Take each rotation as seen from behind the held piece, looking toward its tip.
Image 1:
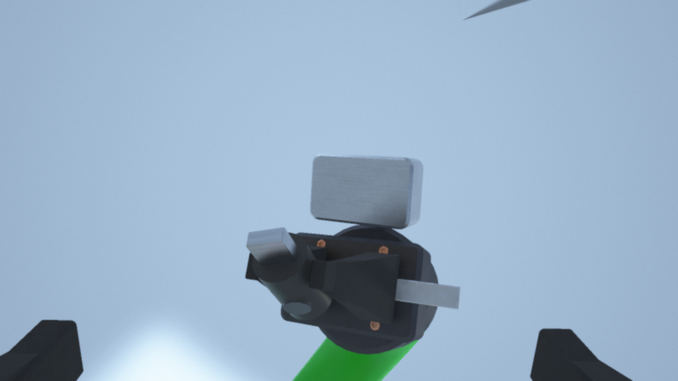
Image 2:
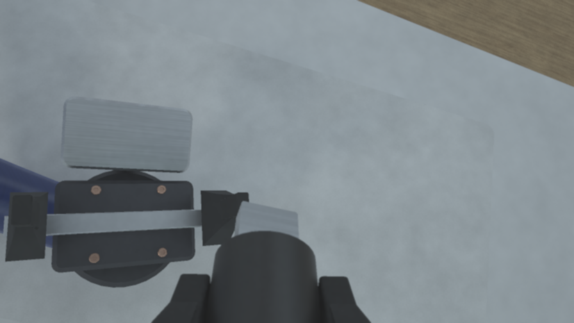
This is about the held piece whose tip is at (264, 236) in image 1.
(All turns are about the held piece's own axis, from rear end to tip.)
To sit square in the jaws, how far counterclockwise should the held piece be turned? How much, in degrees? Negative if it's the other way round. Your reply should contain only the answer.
15
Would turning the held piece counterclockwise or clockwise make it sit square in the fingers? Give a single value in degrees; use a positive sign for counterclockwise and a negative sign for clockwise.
15
